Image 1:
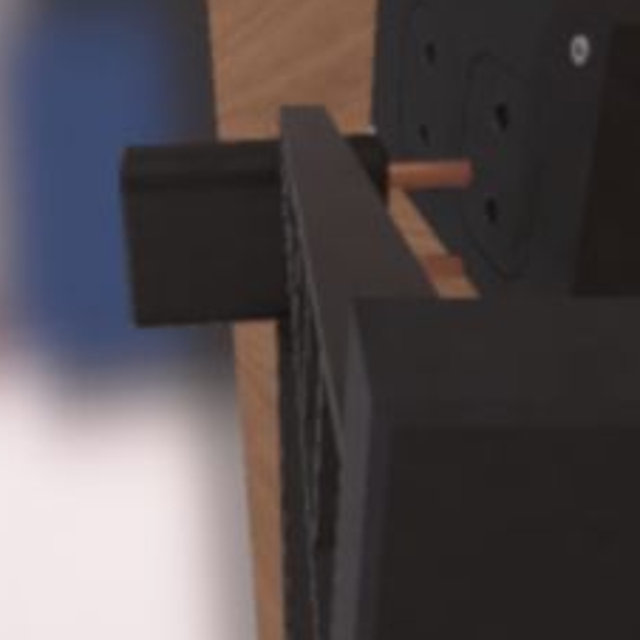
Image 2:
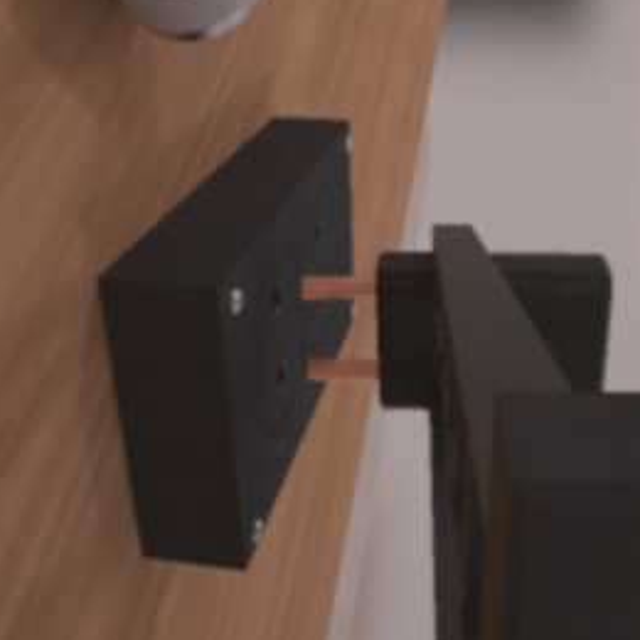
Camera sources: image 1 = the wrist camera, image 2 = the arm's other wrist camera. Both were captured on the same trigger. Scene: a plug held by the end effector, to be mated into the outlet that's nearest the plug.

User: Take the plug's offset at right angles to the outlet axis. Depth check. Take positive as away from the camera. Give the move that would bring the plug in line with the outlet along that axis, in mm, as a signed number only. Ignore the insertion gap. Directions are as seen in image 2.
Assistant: +9

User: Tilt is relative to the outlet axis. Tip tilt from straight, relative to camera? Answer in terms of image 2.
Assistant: 4° toward the camera.

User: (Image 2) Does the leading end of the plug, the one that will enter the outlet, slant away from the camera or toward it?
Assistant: toward

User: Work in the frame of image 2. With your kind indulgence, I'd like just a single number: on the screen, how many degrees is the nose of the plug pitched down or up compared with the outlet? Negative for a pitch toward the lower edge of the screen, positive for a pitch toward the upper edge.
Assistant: -4°

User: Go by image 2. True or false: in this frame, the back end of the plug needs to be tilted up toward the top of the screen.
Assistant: False

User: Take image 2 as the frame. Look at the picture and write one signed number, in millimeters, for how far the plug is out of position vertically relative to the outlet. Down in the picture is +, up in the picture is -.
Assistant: -3 mm

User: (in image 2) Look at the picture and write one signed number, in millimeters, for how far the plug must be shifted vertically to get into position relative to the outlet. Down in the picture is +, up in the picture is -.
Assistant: +3 mm

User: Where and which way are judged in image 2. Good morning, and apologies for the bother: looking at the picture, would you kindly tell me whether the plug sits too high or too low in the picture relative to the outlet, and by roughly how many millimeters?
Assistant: Too high, by 3 mm
